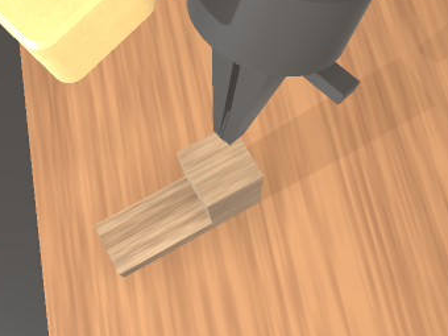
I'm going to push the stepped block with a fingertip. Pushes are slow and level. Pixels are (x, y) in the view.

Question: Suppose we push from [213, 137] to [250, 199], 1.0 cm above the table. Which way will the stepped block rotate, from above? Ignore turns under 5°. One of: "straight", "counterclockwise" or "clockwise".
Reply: clockwise
